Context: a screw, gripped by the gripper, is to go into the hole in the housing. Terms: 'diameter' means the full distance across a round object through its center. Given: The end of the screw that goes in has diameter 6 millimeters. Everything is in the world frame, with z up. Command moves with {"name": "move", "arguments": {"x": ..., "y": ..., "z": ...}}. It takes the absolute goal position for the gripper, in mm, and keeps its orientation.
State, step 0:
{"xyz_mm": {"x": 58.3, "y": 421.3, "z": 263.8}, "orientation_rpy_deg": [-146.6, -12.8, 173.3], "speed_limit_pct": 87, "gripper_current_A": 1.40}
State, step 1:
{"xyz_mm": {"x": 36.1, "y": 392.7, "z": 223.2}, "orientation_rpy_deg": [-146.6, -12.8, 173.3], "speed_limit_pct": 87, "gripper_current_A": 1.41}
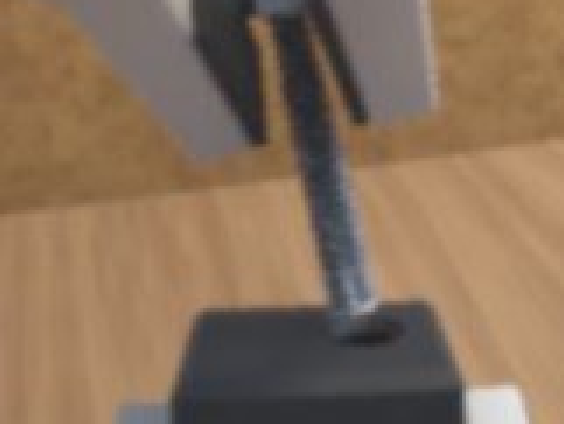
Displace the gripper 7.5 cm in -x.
{"name": "move", "arguments": {"x": -38.9, "y": 392.7, "z": 223.2}}
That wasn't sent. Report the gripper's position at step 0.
{"x": 58.3, "y": 421.3, "z": 263.8}
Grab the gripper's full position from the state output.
{"x": 36.1, "y": 392.7, "z": 223.2}
